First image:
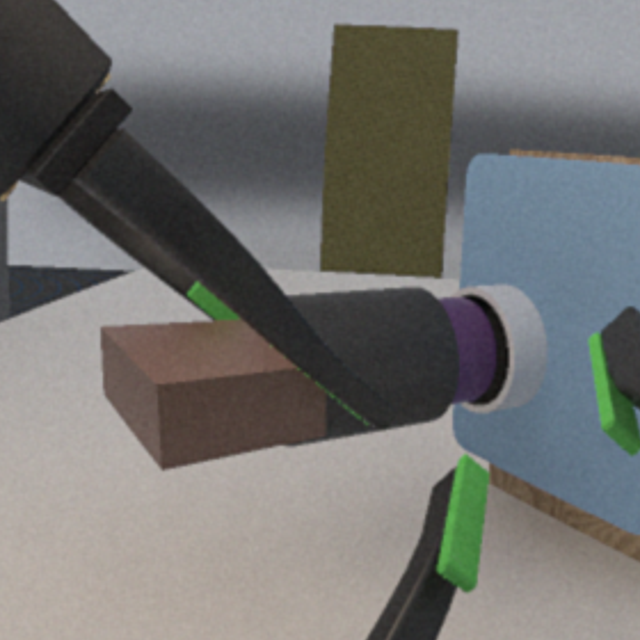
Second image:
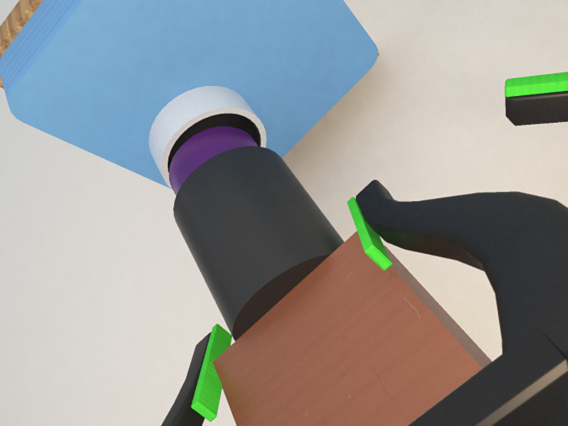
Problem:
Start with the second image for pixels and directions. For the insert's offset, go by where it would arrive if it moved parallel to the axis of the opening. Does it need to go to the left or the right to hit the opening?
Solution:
right
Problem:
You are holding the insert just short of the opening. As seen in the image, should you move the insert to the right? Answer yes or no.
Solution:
Yes
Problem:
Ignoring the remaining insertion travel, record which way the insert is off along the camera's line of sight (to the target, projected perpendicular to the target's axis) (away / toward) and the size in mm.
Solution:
Away, 0.9 mm
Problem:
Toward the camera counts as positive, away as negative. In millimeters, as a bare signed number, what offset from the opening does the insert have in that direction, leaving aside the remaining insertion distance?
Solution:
-0.9
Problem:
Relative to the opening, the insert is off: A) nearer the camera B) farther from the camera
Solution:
B
